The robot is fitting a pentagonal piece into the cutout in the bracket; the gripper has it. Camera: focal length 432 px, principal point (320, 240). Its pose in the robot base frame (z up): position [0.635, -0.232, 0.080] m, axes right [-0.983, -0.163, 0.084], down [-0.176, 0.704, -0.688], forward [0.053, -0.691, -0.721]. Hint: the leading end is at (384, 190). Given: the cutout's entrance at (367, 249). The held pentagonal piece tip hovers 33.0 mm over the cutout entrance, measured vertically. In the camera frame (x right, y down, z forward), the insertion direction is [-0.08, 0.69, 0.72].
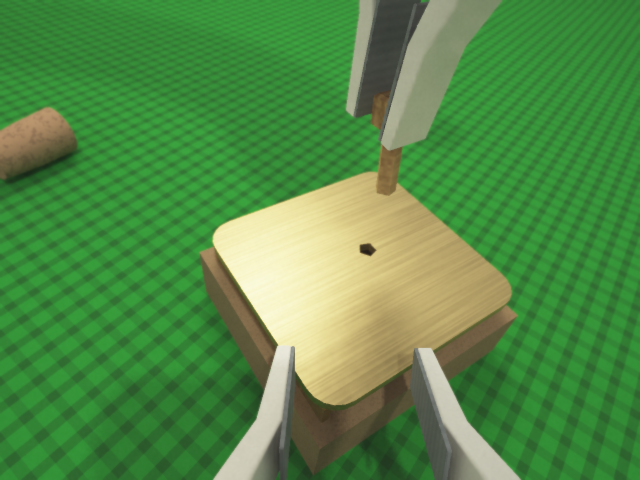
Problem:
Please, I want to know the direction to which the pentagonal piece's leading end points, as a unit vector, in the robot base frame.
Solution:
[-0.08, 0.09, -0.99]
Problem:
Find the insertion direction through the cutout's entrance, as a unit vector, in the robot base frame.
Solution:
[0.00, 0.00, -1.00]
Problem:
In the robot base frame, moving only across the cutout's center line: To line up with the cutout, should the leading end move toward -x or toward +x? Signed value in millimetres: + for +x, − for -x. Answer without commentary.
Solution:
0.9
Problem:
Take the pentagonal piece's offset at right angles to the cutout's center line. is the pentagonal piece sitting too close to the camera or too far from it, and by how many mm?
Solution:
too close to the camera, 2.3 mm
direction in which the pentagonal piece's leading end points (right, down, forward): [-0.02, 0.76, 0.65]
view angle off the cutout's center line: 44°
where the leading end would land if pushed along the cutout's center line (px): (369, 253)
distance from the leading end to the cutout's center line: 2.5 mm
